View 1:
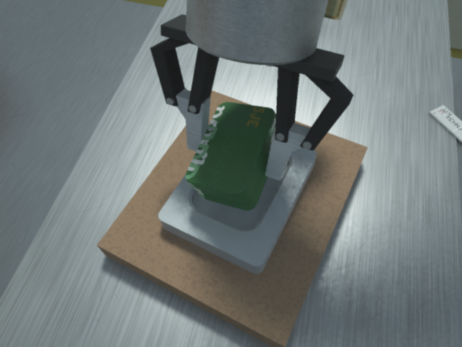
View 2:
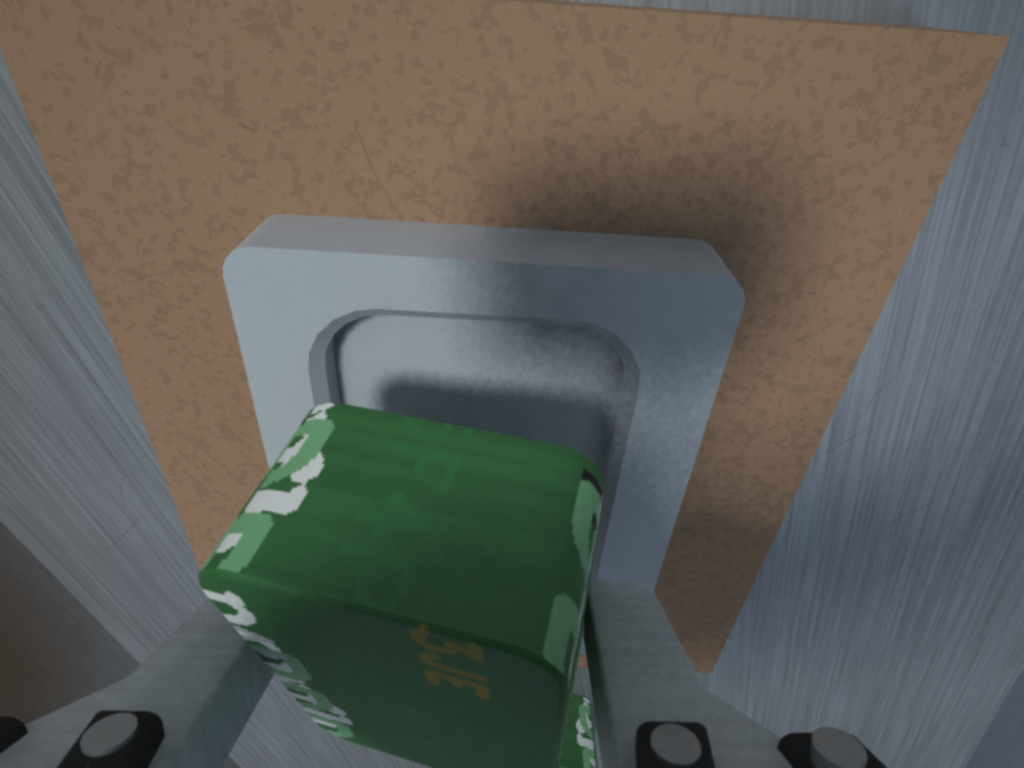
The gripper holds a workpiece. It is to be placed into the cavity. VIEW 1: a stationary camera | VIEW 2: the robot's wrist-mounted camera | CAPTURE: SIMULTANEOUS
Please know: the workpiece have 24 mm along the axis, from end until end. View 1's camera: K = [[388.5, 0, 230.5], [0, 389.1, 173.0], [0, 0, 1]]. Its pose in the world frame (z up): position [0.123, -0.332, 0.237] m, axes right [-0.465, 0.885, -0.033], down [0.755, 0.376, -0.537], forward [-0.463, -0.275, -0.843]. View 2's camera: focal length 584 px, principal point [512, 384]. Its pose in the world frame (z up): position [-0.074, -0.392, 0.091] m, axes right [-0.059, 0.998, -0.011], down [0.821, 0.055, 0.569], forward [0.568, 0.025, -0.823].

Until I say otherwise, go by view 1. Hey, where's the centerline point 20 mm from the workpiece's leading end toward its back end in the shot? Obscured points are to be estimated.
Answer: [232, 148]
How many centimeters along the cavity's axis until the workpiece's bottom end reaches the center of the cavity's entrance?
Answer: 1.41 cm
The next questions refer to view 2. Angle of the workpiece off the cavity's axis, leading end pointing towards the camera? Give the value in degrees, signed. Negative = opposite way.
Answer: 12
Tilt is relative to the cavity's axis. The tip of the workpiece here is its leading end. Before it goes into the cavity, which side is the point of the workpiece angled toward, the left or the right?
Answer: It's angled toward the right.
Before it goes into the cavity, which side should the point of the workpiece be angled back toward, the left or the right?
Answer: It should be angled back toward the left.
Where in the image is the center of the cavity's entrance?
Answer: [471, 489]
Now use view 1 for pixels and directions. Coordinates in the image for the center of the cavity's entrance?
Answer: [241, 178]
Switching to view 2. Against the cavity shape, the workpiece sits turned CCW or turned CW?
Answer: CCW
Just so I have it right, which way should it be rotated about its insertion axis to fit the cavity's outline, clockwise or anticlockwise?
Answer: Clockwise
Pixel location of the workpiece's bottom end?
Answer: [465, 545]
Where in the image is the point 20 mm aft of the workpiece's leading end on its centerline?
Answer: [418, 675]
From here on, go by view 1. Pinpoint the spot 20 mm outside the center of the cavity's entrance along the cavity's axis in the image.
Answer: [241, 161]
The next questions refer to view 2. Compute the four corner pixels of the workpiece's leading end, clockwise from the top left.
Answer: [303, 396], [603, 452], [577, 649], [384, 599]
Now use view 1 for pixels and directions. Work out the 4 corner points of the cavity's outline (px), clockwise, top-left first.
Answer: [233, 130], [293, 154], [251, 234], [185, 203]
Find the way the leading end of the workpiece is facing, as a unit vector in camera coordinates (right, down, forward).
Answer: [0.33, 0.46, 0.83]
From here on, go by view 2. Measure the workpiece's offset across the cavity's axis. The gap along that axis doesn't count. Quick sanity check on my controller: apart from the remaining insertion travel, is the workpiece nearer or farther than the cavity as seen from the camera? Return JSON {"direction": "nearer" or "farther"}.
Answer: {"direction": "nearer"}
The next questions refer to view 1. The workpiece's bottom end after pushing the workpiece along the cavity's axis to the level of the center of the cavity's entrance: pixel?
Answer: [242, 175]
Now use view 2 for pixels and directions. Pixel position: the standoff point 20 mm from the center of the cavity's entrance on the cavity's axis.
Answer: [462, 584]
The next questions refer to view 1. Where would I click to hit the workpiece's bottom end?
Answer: [242, 164]
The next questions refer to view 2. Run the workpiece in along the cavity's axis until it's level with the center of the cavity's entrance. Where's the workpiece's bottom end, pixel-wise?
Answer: [471, 481]
